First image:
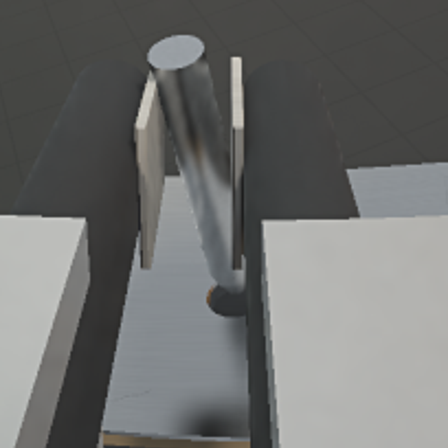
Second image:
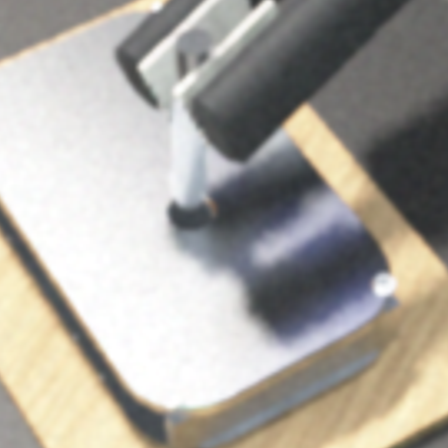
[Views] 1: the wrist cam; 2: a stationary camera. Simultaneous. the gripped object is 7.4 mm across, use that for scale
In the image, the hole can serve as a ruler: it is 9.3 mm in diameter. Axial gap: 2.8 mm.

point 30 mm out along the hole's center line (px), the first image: (198, 151)
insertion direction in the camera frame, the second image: [0.03, 0.68, 0.73]
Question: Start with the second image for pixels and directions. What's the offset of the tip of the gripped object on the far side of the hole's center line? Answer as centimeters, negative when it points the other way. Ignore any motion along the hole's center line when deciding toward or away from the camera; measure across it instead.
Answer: 0.04
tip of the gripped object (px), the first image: (236, 283)
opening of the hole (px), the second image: (190, 211)
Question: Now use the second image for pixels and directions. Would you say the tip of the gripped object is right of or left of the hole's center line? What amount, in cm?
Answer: left, 0.02 cm
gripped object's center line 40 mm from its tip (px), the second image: (192, 65)
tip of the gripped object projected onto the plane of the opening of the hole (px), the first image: (239, 294)
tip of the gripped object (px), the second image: (188, 202)
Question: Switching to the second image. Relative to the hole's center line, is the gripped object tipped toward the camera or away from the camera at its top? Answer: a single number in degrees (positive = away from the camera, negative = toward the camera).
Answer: 4
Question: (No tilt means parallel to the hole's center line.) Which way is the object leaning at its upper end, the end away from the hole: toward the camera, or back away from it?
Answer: Back away from it
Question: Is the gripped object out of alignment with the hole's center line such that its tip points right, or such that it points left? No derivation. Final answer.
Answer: left
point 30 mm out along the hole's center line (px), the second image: (185, 119)
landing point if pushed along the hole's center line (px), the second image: (189, 210)
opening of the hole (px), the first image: (237, 294)
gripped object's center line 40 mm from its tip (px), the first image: (185, 91)
